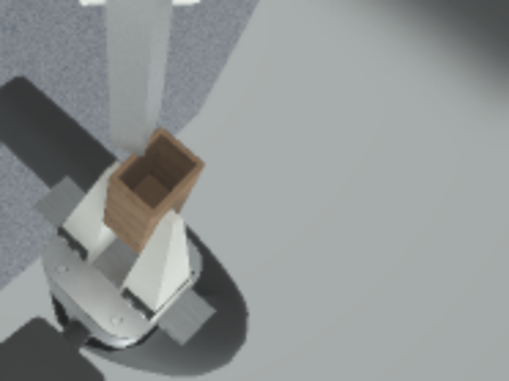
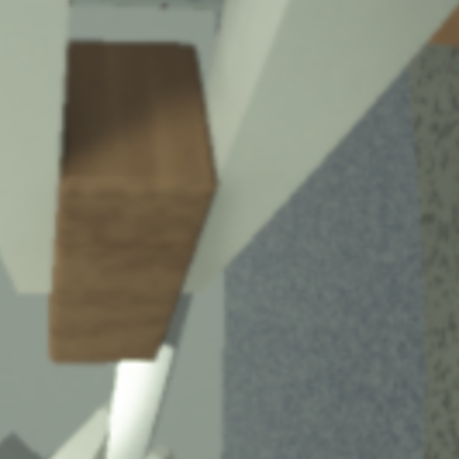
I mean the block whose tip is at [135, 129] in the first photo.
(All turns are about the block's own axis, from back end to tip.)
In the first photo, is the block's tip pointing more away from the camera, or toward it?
Away

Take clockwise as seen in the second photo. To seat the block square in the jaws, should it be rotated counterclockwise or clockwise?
Clockwise

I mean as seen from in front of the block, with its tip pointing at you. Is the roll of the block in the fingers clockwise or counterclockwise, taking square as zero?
Counterclockwise

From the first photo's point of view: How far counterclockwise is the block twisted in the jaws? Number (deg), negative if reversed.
-24

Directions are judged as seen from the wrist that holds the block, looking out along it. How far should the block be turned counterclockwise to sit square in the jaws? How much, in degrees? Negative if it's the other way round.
+24
